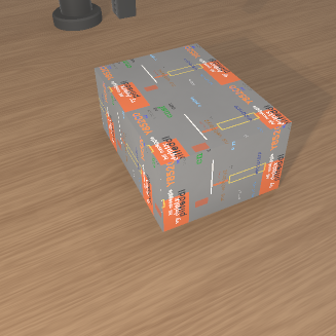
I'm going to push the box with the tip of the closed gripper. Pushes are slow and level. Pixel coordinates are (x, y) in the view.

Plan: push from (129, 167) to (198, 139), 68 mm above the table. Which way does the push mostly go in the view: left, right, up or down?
right

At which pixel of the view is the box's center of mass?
(182, 125)

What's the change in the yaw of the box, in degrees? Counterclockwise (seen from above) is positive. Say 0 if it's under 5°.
22
